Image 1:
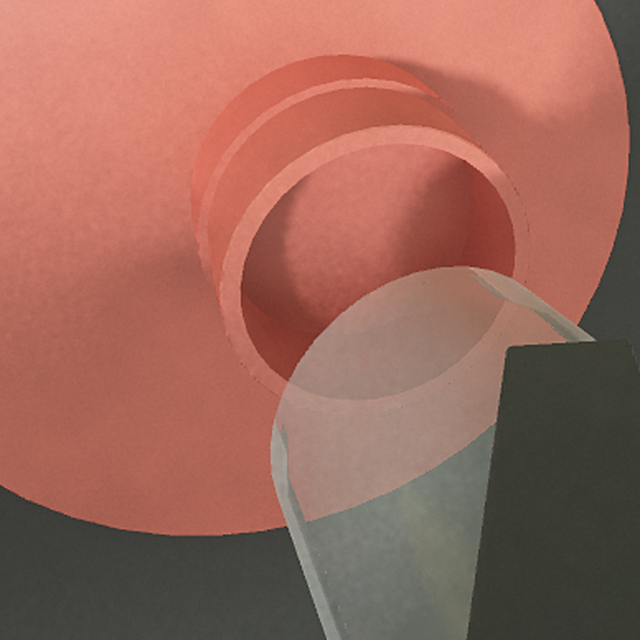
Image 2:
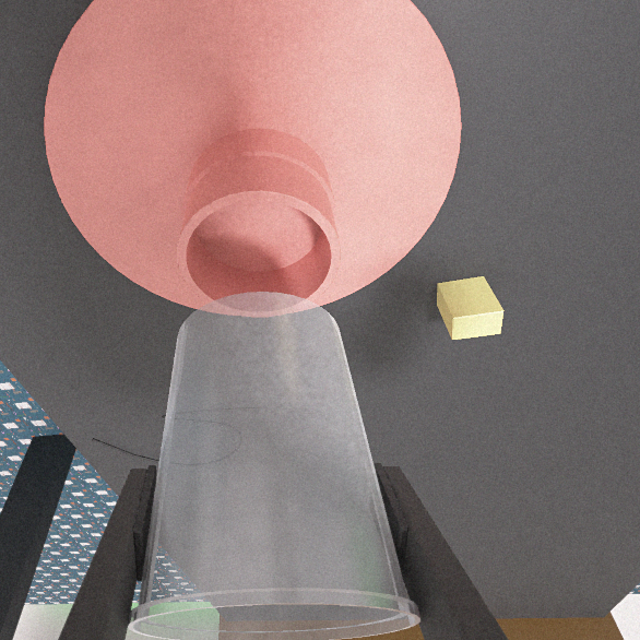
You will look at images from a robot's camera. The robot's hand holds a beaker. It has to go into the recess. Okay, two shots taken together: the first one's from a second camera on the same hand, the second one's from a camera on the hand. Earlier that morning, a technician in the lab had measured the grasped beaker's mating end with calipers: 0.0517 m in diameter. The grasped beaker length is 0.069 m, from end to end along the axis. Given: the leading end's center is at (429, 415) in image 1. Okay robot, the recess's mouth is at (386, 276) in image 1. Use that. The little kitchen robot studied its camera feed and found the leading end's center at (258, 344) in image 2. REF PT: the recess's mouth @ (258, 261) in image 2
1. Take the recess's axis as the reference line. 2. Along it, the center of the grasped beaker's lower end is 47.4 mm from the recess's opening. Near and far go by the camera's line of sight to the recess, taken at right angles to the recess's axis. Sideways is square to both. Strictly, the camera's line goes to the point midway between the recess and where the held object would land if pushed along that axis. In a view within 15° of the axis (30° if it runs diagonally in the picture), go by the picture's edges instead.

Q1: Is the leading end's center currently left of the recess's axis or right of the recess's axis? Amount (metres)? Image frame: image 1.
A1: Left, 0.0051 m

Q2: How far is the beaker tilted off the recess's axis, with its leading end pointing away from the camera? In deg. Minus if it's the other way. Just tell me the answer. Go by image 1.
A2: +1

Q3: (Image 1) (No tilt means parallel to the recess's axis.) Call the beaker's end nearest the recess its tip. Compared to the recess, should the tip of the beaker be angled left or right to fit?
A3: Right.

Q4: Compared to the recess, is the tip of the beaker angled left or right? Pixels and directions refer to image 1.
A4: Left.
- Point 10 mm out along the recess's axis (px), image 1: (399, 298)
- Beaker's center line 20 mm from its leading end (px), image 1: (483, 487)
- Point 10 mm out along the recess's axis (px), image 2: (258, 278)
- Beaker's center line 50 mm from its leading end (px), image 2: (267, 522)
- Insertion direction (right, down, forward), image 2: [0.04, -0.62, 0.78]
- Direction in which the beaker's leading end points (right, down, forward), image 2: [-0.01, -0.69, 0.72]
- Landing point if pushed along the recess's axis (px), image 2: (258, 251)
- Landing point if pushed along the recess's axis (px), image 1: (360, 281)

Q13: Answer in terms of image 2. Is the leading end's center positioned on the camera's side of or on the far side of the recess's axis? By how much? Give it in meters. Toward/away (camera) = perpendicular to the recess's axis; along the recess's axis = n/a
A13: Camera's side, 0.0054 m

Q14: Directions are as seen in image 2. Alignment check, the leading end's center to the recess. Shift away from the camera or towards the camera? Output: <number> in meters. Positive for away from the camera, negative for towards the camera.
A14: +0.0054
